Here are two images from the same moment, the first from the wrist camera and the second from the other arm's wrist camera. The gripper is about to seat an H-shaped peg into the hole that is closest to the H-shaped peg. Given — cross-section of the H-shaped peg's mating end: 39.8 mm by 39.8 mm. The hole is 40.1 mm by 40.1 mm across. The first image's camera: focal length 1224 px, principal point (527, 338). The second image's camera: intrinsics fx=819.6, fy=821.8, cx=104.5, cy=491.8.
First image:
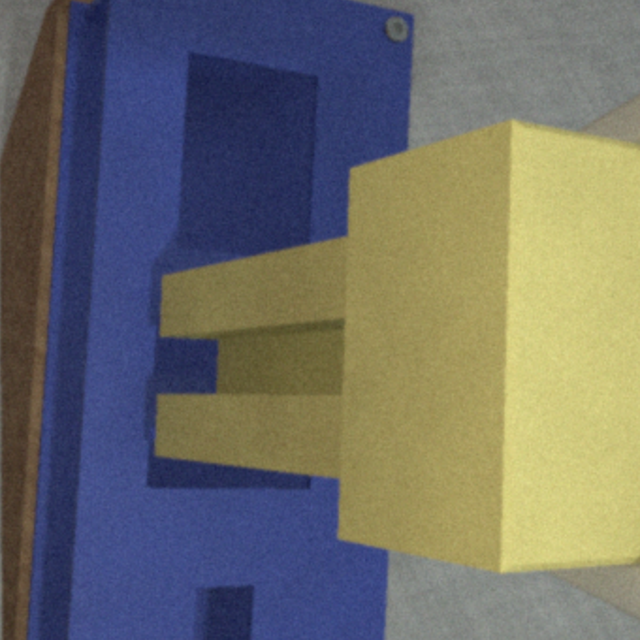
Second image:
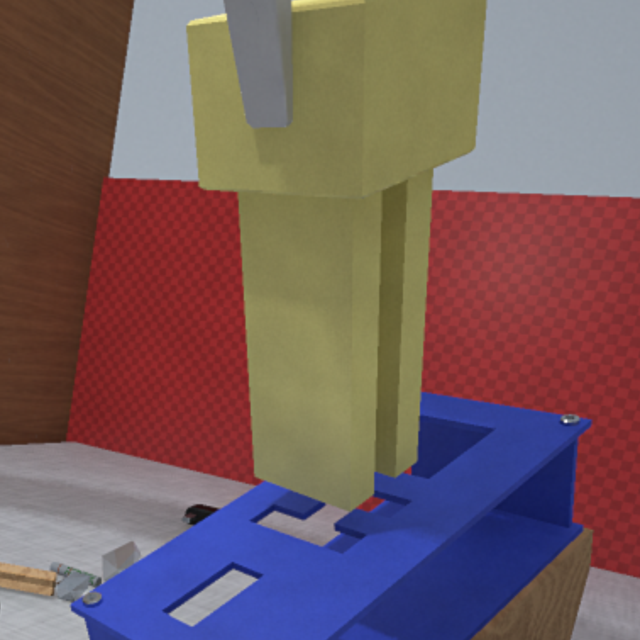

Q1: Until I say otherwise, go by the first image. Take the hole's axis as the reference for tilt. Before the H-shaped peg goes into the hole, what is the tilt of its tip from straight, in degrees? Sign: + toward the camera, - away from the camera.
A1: +5°

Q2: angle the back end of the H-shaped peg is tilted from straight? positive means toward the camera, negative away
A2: -5°

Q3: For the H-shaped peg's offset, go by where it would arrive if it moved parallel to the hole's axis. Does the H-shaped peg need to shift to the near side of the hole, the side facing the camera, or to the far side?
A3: far

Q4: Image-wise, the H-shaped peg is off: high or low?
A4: High

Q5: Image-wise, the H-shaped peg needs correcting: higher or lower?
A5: Lower
